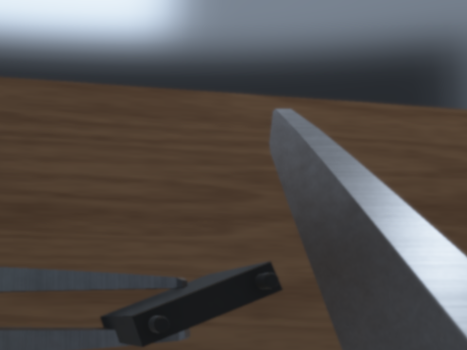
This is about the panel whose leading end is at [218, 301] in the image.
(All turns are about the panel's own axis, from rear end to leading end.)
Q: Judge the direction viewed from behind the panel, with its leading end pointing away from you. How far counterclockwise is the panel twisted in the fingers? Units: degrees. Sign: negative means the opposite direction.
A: -19
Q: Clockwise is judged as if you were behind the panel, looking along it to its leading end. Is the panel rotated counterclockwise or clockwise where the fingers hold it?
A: Clockwise
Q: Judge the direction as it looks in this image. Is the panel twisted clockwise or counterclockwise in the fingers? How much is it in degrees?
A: 19 degrees counterclockwise
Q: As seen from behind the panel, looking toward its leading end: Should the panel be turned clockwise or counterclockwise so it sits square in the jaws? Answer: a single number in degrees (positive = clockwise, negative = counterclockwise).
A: -19
